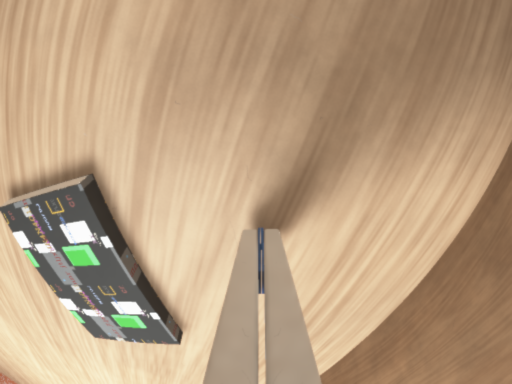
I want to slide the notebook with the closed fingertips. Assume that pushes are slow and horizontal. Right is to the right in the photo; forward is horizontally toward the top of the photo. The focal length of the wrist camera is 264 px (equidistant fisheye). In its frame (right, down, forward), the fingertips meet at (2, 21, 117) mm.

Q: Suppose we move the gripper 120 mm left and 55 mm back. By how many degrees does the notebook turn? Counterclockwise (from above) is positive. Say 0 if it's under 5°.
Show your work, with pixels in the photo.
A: The push goes from (260, 239) to (83, 293).
In the photo, it goes mostly left.
The center of mass is at (89, 280).
The push's line passes below the center of mass.
Pushing left, below the center of mass, turns it clockwise.
Answer: -19

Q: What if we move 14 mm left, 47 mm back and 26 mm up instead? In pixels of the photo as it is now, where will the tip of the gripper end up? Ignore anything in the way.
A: (232, 341)

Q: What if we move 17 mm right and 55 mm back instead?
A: (289, 311)

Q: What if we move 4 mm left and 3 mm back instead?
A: (252, 244)
